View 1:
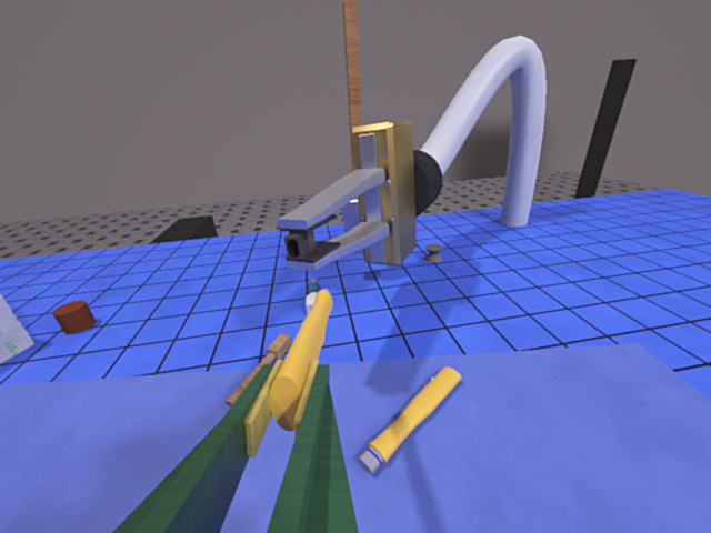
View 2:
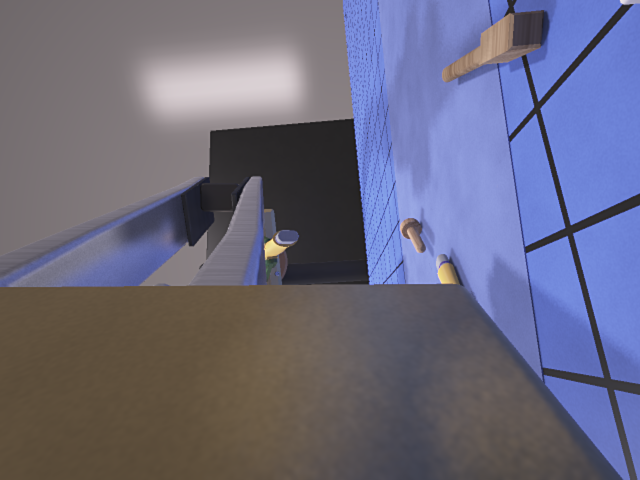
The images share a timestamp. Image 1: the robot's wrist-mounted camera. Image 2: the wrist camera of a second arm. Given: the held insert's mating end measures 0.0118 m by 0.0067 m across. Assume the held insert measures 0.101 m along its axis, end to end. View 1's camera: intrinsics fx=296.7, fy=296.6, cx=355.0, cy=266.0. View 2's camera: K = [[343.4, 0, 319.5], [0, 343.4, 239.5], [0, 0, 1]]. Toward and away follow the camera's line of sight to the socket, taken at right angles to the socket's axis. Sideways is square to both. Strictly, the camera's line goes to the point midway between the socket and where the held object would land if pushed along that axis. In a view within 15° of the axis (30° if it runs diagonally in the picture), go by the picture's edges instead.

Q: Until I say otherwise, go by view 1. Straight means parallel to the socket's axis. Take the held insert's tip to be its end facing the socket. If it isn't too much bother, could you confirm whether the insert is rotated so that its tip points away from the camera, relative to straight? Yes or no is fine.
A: Yes
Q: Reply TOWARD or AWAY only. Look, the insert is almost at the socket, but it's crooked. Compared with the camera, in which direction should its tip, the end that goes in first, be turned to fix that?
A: TOWARD
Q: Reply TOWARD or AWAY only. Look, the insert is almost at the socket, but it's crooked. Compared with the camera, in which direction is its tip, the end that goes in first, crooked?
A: AWAY
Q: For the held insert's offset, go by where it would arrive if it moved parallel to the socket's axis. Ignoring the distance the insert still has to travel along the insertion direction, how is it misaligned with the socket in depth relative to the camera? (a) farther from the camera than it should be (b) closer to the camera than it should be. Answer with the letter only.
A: a
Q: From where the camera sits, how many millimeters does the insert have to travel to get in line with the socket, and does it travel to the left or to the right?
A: 32.9 mm, to the left
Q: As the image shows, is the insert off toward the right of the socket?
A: Yes
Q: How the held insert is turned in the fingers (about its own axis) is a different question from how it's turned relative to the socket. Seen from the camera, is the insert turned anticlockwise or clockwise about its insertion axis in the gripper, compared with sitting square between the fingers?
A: Anticlockwise
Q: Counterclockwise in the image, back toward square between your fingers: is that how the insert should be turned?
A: No
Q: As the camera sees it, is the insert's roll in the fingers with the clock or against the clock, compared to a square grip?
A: against the clock
